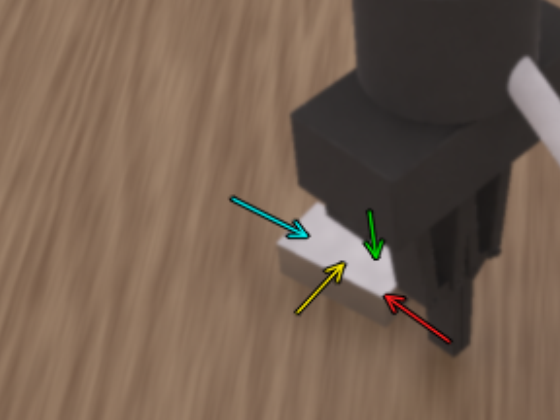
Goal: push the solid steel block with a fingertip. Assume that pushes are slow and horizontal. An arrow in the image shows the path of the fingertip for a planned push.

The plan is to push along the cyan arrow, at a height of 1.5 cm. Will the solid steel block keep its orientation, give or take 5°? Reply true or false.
true
